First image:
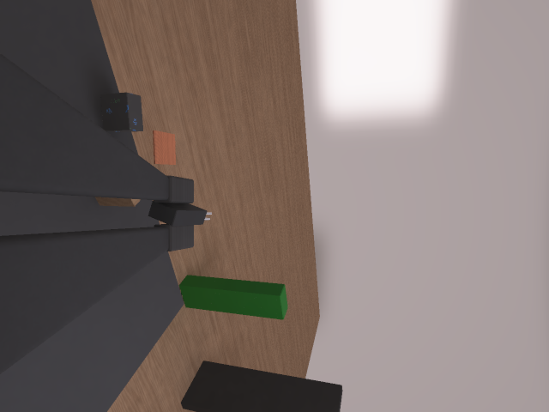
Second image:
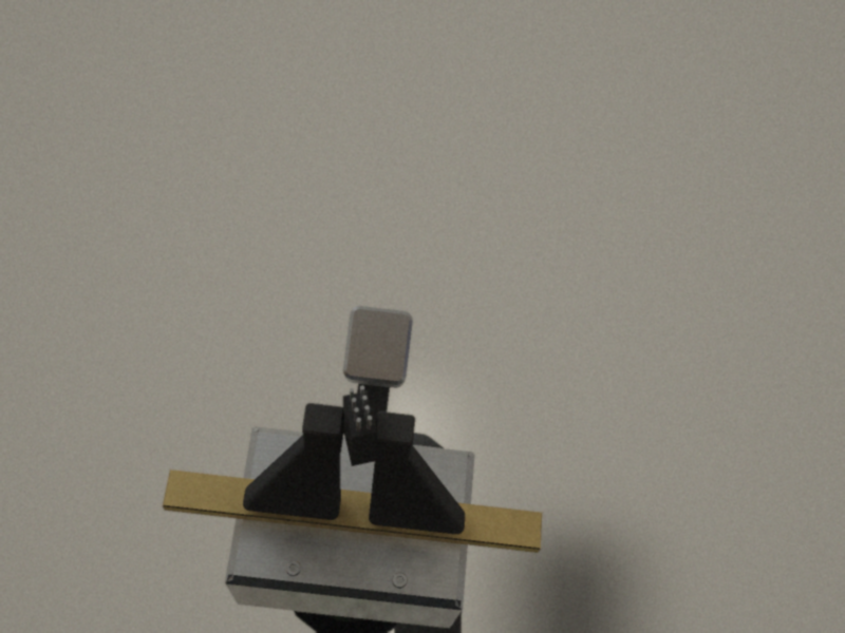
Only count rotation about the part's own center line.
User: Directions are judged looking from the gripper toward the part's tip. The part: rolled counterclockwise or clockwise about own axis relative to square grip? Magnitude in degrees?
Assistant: Clockwise, 19.5°
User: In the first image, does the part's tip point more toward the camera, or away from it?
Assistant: Away
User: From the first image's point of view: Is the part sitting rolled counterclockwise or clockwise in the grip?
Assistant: Clockwise
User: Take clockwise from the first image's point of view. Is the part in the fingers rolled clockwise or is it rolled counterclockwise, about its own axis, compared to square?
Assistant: Clockwise
